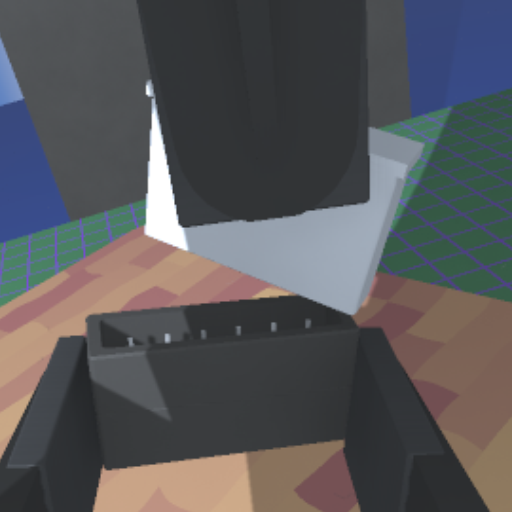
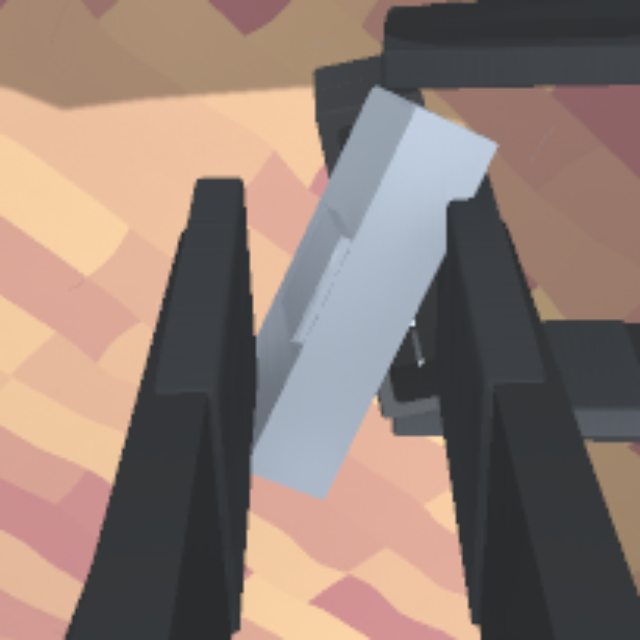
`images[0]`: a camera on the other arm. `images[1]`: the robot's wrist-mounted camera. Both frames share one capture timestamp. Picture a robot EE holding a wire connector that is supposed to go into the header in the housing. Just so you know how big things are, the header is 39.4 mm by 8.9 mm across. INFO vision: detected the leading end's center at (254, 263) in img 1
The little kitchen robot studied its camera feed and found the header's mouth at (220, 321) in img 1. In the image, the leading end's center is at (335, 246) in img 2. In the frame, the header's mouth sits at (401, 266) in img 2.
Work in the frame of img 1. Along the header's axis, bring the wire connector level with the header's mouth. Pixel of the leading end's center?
(253, 295)

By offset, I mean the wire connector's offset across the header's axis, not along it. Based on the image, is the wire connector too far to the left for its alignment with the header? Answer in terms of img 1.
No

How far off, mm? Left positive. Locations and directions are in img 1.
-5 mm

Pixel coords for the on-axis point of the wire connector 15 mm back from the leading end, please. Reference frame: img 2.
(353, 281)

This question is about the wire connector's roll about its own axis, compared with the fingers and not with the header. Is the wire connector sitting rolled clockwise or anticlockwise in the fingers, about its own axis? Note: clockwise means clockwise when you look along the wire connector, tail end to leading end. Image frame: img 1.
clockwise

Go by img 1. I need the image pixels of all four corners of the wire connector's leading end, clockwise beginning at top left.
(143, 234), (168, 215), (369, 292), (353, 317)

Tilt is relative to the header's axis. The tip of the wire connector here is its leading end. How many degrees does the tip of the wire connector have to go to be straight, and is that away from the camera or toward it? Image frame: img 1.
5°, toward the camera

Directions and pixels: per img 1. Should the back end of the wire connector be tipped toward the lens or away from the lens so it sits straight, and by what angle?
Away from the lens, 5°

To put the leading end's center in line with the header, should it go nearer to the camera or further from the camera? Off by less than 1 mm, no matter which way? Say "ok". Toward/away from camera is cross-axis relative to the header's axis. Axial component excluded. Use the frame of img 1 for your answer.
nearer

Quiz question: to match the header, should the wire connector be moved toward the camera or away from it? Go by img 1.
Toward it

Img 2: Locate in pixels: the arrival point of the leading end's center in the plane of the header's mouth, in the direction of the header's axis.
(333, 227)

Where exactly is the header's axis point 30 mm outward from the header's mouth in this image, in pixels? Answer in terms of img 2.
(426, 380)

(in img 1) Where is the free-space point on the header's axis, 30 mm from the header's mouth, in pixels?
(220, 137)

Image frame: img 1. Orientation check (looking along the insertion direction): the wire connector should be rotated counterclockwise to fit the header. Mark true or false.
True

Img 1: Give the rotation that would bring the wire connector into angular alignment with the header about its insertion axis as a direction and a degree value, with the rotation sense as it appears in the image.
anticlockwise 38 deg

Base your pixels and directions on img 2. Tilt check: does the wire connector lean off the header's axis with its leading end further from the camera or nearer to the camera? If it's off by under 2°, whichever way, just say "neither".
further
